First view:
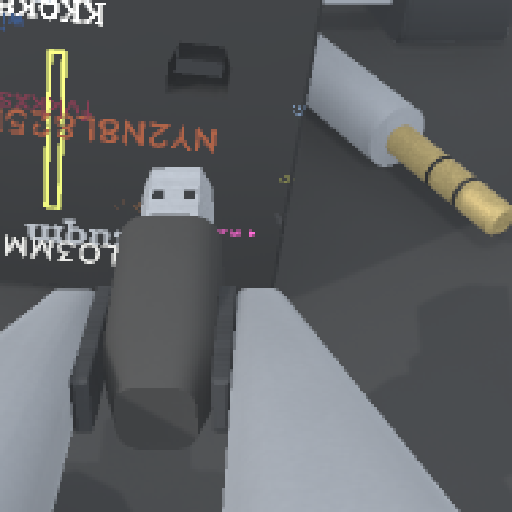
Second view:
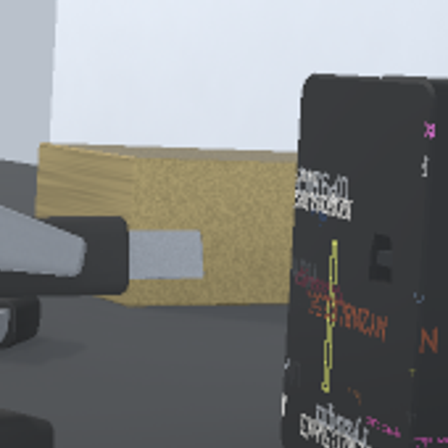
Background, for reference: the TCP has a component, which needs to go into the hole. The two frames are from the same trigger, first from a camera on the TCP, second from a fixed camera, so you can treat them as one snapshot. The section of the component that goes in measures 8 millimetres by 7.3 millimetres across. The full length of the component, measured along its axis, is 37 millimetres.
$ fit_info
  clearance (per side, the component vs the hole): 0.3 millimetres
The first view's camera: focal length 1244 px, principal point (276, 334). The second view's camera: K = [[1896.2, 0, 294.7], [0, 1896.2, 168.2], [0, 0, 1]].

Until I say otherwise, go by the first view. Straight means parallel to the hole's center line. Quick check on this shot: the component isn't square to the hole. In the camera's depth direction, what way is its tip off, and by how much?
Toward the camera, 2°
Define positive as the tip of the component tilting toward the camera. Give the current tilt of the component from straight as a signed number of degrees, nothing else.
2
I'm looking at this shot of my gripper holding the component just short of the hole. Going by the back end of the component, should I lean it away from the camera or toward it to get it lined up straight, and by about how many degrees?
Toward the camera, 2°
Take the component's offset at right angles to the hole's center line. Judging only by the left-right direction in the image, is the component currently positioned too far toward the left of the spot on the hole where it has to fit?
Yes
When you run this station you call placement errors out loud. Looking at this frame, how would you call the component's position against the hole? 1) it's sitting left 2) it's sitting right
1
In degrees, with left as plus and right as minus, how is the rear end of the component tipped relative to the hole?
+2°
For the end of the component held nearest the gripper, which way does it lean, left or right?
left
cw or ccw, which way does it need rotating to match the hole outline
cw
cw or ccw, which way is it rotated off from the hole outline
ccw
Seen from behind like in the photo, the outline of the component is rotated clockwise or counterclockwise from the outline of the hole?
counterclockwise
